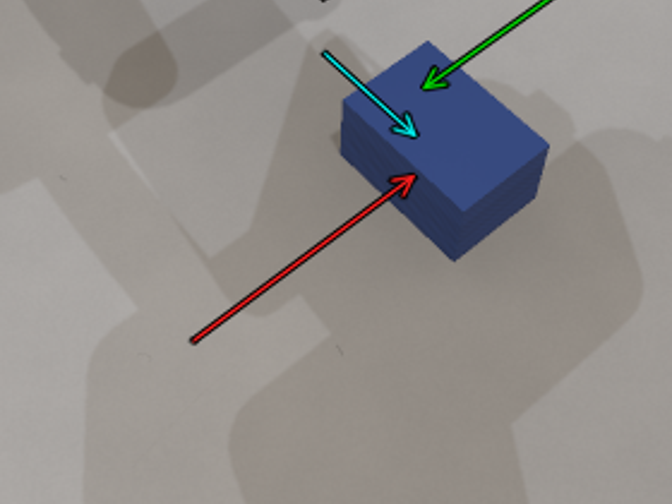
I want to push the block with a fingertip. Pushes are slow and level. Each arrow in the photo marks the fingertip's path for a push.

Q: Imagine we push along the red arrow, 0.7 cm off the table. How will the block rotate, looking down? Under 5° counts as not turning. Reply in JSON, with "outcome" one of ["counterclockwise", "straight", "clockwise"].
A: {"outcome": "straight"}
